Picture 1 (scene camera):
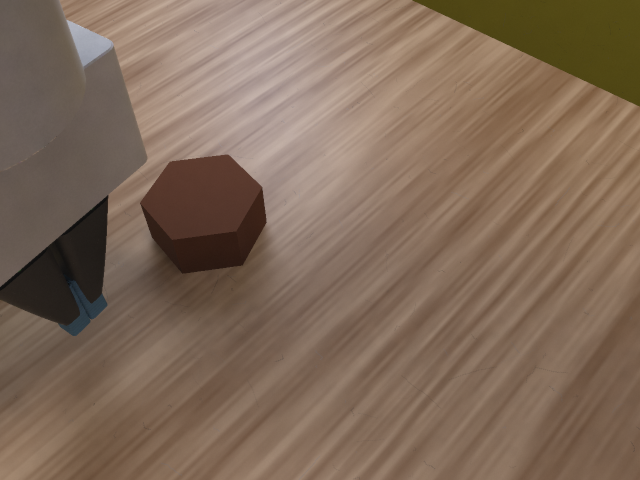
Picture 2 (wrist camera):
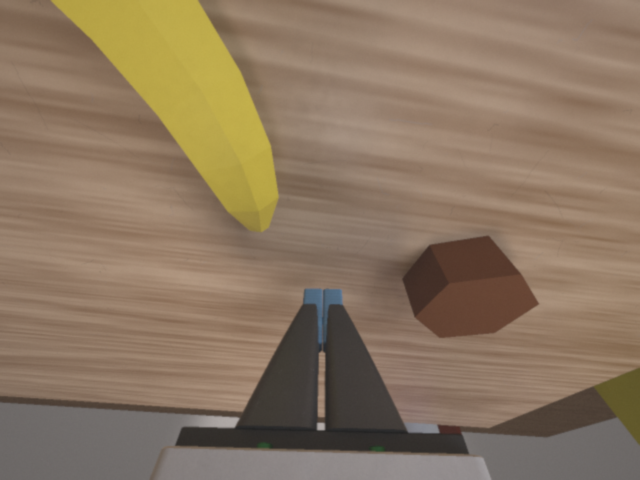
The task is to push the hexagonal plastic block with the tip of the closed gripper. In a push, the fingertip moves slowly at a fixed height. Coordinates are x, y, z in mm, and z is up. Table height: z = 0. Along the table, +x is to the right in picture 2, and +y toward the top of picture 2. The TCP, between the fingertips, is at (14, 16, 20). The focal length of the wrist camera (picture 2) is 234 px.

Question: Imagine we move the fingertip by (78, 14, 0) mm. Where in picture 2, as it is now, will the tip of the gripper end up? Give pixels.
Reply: (480, 279)

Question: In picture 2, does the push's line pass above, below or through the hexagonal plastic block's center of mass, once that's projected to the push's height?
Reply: Above it

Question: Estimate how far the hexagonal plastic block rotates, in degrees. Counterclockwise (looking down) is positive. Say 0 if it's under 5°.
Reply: -37
